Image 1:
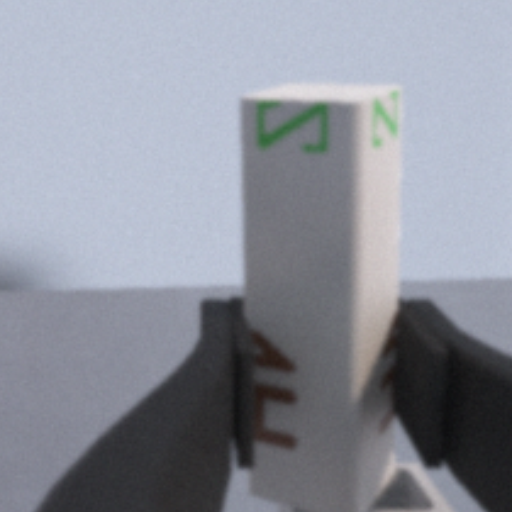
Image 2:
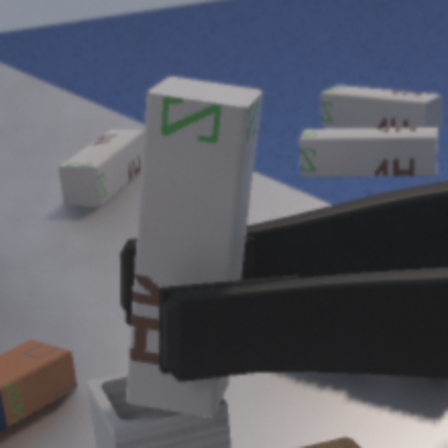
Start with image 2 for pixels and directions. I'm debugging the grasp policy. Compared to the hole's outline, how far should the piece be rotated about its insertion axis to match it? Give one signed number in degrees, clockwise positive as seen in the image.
-30°
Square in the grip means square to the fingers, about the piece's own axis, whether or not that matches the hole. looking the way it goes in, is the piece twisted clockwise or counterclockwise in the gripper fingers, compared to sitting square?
clockwise
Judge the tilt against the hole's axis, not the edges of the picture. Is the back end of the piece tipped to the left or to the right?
right
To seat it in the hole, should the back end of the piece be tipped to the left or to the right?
left
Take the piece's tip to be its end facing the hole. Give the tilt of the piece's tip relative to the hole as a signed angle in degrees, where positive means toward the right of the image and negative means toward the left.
-10°
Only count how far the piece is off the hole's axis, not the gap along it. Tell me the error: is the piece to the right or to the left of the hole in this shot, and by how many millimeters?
To the right, 5 millimeters
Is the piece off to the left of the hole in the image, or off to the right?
It's off to the right.
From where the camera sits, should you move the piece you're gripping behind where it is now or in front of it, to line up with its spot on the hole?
Behind
